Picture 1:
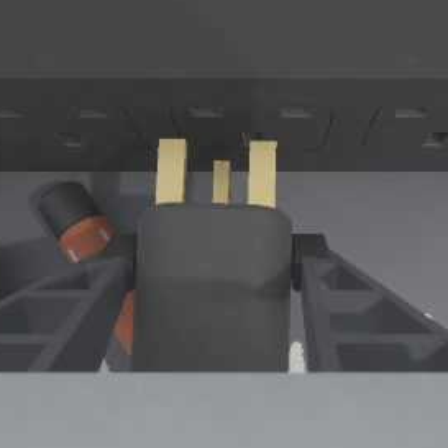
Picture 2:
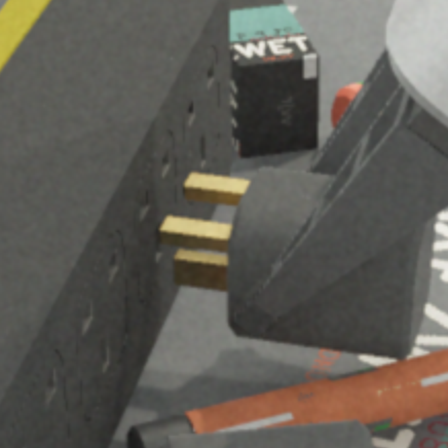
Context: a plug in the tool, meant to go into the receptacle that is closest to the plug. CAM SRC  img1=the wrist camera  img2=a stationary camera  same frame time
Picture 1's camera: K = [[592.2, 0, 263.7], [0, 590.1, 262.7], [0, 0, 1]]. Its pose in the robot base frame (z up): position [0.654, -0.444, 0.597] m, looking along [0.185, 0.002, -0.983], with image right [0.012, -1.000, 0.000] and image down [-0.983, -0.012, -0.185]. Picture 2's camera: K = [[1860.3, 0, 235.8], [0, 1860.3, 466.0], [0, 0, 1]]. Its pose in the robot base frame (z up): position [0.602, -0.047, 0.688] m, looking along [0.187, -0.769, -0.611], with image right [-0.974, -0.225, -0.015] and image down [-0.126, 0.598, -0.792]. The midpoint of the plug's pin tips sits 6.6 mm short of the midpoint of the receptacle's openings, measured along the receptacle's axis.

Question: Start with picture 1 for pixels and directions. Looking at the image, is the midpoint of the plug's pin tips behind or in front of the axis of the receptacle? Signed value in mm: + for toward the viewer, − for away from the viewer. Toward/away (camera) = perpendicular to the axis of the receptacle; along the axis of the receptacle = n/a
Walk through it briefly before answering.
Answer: Picture 1: tip at (221, 154), receptacle at (252, 128)
Picture 2: tip at (174, 241), receptacle at (156, 216)
Let g be the gap along the axis, d the offset away from picture 1's camera, and s the offset to the right in picture 1
s ≈ -8.1 mm
In picture 1 it looks 6.7 mm out along the axis: 0.92 g + 0.4 d + 0.01 s = 6.7
In picture 2 it looks 5.5 mm across the axis (down is positive): 0.88 d - 0.47 s = 5.5
Solving: g = 6.5 mm, d = 1.9 mm
So: -1.9

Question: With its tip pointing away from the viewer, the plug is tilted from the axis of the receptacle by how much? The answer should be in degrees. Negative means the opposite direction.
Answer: -2

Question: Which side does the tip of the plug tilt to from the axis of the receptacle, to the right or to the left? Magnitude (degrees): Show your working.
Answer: Tip at (221, 154)
50 mm back along its center line: (213, 347)
If it were straight, that would be at (218, 346)
The difference has a component of 5.2 px to the left
At about 4.07 px/mm, that's 5.2 / 4.07 = 1.3 mm
Its rear end leans asin(1.3 / 50) = 1° that way, so its tip points to the right
So: right, 1 degree

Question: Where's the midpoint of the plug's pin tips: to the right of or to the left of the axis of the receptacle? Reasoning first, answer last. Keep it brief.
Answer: Tip at (221, 154), receptacle at (252, 128)
Gap along the axis ≈ 6.6 mm
Pushed straight in, it lands at (221, 130)
Its miss has a component of 30.9 px to the left
Scale that way ≈ 3.82 px/mm
Offset = 30.9 / 3.82 = 8.1 mm
So: left
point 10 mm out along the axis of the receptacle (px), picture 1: (252, 164)
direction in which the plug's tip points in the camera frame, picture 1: [0.03, -0.99, 0.16]
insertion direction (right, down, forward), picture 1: [0.00, -0.98, 0.19]
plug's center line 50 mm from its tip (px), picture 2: (373, 268)
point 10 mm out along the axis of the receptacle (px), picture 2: (195, 220)
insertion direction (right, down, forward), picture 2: [-0.98, -0.12, 0.18]
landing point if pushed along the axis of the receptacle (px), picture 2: (149, 238)
